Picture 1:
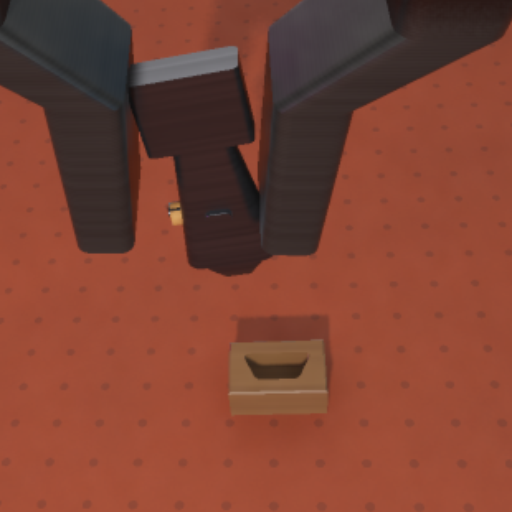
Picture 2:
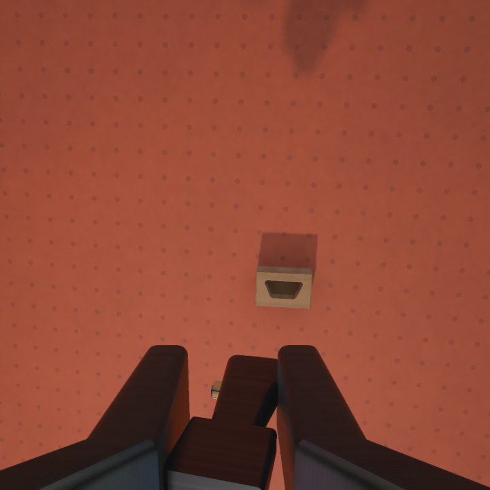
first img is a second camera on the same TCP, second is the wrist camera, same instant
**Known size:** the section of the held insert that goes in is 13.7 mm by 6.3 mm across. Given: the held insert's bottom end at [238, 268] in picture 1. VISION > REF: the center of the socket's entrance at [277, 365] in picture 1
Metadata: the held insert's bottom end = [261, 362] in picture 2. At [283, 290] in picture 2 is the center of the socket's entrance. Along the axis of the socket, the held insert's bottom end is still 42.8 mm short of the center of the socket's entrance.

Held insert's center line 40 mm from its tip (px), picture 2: [217, 473]
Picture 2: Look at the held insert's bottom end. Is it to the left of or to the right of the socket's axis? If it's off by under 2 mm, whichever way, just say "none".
Left
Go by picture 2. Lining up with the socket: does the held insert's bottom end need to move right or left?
Right
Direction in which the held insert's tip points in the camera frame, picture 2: [0.23, -0.14, 0.96]
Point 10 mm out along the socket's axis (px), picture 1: [275, 339]
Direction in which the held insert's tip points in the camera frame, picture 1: [0.21, 0.67, 0.71]
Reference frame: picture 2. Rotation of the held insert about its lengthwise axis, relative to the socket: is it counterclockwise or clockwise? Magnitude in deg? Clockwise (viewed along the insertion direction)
Counterclockwise, 1 deg
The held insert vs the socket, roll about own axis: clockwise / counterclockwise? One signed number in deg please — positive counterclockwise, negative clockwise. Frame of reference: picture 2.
+1
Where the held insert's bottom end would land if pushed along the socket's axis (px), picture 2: [267, 309]
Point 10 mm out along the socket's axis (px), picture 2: [283, 298]
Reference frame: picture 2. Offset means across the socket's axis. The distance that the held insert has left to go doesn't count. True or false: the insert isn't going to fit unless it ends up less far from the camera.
True
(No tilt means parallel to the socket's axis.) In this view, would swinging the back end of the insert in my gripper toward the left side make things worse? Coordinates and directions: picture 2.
Yes
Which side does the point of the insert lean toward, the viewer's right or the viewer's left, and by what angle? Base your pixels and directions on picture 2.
The viewer's right, 7°
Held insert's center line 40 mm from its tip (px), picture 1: [187, 90]
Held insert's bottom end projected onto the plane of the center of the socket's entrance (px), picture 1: [251, 397]
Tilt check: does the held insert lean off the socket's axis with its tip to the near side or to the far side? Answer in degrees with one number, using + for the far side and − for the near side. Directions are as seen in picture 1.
-1
